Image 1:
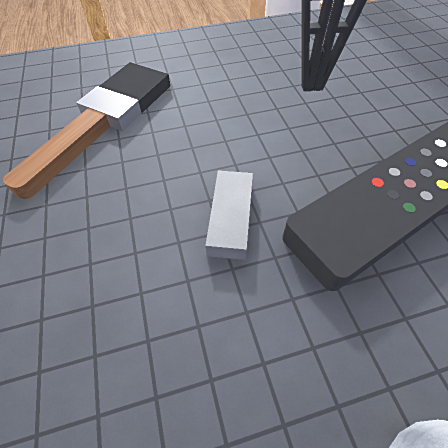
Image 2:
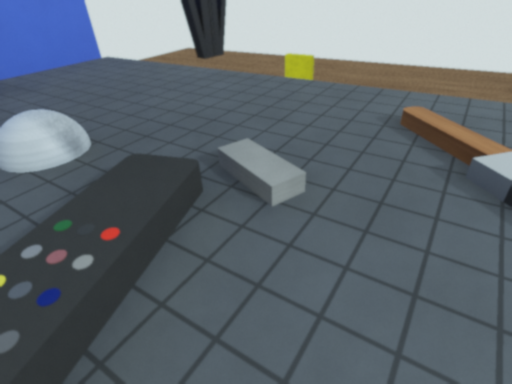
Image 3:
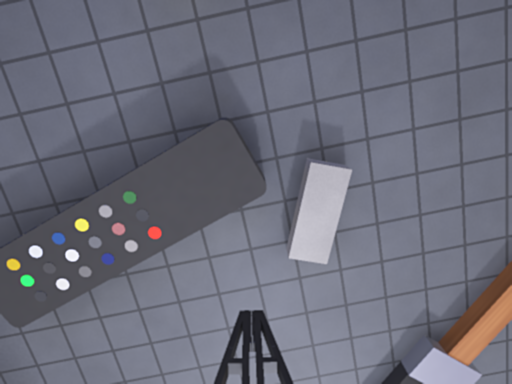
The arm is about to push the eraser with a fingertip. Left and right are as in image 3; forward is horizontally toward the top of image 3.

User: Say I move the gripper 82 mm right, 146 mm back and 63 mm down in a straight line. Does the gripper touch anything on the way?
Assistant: No.
